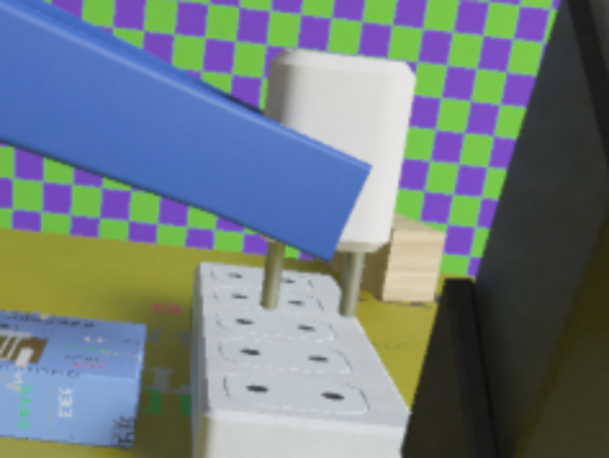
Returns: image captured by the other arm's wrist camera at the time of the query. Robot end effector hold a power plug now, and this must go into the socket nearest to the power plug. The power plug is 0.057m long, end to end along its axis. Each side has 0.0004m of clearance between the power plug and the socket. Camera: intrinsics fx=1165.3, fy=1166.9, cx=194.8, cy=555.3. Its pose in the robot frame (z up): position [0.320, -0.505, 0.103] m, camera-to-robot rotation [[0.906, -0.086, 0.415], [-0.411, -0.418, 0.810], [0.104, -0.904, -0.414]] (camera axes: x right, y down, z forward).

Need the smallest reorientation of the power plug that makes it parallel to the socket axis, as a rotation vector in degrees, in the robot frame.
[0, 0, 0]

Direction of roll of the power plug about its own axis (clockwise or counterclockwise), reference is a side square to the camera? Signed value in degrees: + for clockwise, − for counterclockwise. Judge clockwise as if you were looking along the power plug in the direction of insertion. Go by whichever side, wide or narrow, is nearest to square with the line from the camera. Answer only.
-7

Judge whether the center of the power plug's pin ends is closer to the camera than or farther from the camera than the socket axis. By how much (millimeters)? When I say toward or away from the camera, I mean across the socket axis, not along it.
Hard to tell from this view: somewhere between 7.0 mm closer and 3.0 mm farther. A closer look or another angle would help.

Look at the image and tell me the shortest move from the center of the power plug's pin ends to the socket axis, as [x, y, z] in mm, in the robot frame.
[-0.1, 0.1, 0.0]

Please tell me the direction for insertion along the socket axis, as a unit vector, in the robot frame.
[0.00, 0.00, -1.00]

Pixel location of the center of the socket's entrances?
[295, 392]

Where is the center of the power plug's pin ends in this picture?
[307, 312]

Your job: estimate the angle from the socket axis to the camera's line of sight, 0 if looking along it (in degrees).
74°

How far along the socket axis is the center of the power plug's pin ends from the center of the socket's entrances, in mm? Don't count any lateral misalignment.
20.2 mm

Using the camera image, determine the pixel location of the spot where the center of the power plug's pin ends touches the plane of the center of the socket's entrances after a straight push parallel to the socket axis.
[295, 392]

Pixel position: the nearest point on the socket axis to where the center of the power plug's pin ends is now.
[306, 312]
